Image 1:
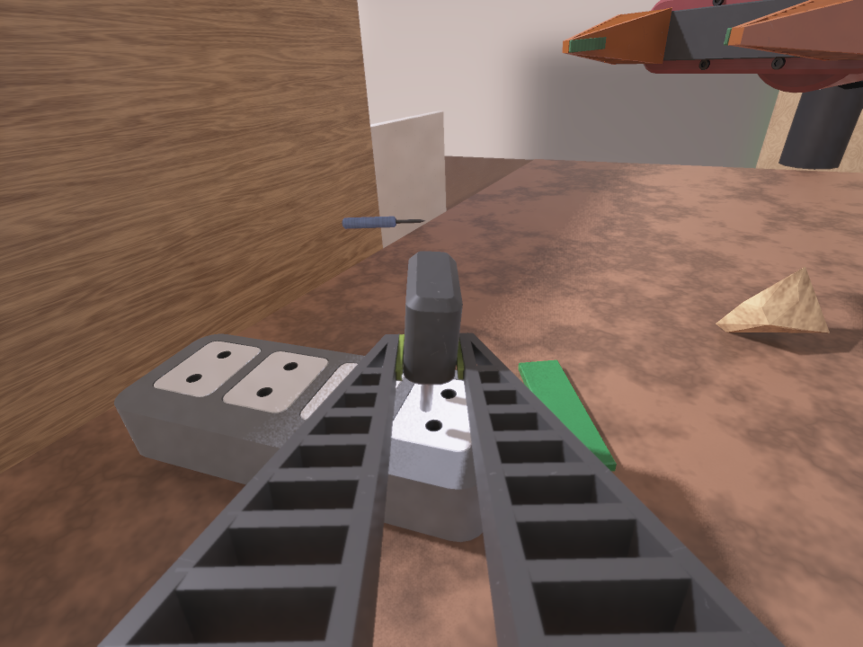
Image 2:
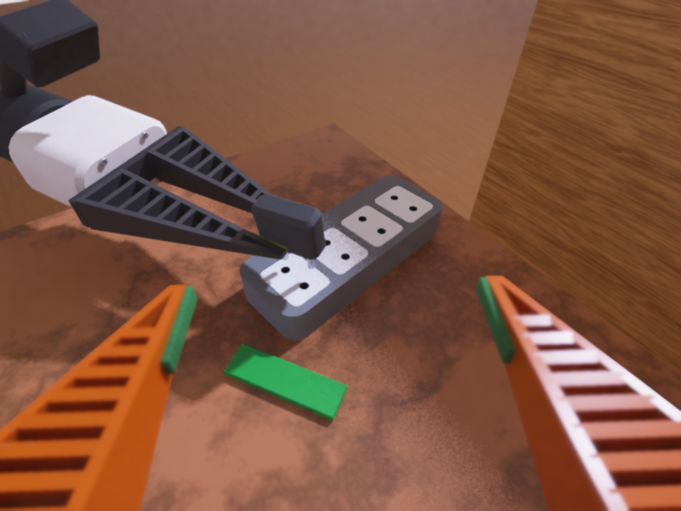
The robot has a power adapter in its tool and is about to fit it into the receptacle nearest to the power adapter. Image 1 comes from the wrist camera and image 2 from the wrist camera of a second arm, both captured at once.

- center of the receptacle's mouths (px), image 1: (441, 408)
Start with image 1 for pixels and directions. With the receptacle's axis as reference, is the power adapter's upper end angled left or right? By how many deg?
right, 6.0°
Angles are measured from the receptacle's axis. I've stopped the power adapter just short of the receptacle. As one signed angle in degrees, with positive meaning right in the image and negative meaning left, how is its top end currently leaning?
6.0°
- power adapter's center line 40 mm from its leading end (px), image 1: (432, 297)
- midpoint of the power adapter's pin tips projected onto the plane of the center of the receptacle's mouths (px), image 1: (426, 409)
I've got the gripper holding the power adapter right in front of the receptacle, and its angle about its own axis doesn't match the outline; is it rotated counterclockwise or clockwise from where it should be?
It's rotated 19.2° counterclockwise from where it should be.
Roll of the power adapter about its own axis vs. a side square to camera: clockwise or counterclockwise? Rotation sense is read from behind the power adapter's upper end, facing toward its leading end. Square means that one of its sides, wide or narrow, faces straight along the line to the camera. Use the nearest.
counterclockwise
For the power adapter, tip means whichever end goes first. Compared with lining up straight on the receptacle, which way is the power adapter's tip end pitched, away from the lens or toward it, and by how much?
Away from the lens, 2.0°
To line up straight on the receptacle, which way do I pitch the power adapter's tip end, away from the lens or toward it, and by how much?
Toward the lens, 2.0°
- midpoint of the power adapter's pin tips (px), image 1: (425, 391)
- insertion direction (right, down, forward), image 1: [0.04, 0.87, 0.50]
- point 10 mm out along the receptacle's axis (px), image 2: (293, 267)
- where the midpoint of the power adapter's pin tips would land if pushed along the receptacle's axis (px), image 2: (299, 271)
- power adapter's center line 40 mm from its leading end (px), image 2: (287, 218)
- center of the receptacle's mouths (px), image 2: (294, 277)
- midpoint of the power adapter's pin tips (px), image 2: (298, 262)
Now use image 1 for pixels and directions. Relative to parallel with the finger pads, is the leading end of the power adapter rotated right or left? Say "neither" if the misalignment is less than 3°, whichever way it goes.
left
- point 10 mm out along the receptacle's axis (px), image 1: (440, 388)
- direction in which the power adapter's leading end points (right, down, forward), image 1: [-0.06, 0.85, 0.52]
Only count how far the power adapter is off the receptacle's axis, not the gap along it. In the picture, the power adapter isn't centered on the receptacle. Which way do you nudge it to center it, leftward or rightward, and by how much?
Rightward, 5.7 mm
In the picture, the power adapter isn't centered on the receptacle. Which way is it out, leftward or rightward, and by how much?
Leftward, 5.7 mm
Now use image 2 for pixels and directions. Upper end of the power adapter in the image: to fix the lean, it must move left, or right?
right
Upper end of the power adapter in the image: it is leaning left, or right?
left
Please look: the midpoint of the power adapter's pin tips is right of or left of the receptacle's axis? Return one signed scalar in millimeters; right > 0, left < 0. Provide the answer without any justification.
+3.4
